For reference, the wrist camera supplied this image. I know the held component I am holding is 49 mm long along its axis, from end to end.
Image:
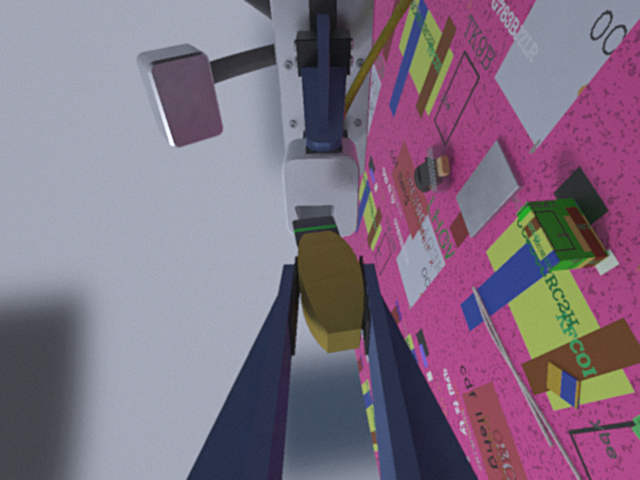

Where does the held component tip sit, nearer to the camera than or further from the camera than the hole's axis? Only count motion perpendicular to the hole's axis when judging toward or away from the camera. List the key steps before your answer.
Tip at (313, 226), hole at (314, 214)
Gap along the axis ≈ 11.0 mm
Pushed straight in, it lands at (313, 210)
Its miss has a component of 4.4 px nearer to the camera
Scale that way ≈ 2.29 px/mm
Offset = 4.4 / 2.29 = 1.9 mm
=> nearer

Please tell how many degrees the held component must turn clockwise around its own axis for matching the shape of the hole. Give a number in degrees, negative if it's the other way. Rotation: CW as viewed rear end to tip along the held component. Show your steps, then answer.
Across its tip, its midline runs from (293, 228) to (332, 223)
Matched to the hole, that would run from (293, 228) to (332, 223)
So it's rolled about 0°
=> 0

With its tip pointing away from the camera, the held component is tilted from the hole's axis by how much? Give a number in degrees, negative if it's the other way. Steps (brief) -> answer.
Tip at (313, 226)
30 mm back along its center line: (329, 287)
If it were straight, that would be at (310, 283)
The difference has a component of 4.9 px further from the camera
At about 2.61 px/mm, that's 4.9 / 2.61 = 1.9 mm
Its rear end leans asin(1.9 / 30) = 4° that way, so its tip points nearer to the camera
=> -4

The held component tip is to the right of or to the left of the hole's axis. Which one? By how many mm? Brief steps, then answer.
Tip at (313, 226), hole at (314, 214)
Gap along the axis ≈ 11.0 mm
Pushed straight in, it lands at (313, 210)
Its miss has a component of 1.2 px to the left
Scale that way ≈ 2.66 px/mm
Offset = 1.2 / 2.66 = 0.5 mm
=> left, 0.5 mm

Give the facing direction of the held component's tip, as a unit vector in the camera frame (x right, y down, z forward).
[-0.17, -0.62, 0.76]

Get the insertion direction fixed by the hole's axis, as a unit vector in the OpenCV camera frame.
[0.01, -0.57, 0.82]

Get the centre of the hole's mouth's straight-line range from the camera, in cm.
14.4 cm
